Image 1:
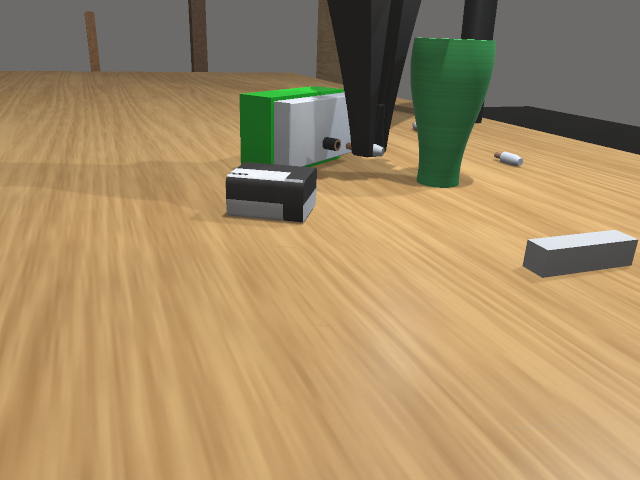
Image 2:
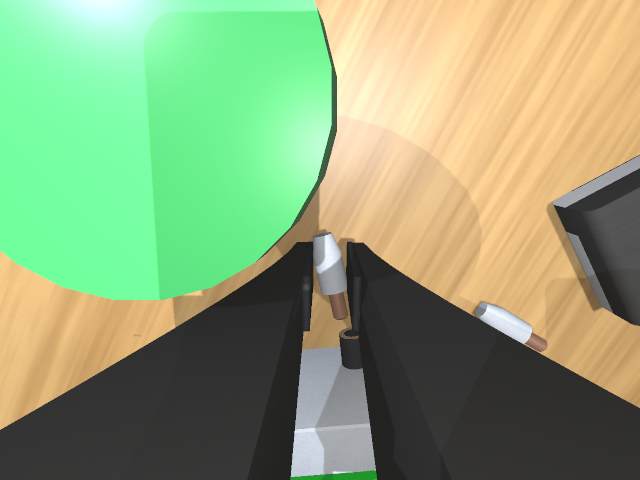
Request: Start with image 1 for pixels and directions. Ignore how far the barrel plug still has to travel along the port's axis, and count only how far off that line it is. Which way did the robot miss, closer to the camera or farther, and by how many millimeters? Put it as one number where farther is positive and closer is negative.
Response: +3 mm
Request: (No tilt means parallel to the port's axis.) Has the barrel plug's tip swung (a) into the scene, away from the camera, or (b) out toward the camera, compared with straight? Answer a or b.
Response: b
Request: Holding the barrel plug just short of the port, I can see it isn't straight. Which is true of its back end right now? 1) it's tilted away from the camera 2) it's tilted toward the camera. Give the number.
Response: 1
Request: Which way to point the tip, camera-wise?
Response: Away from the camera.
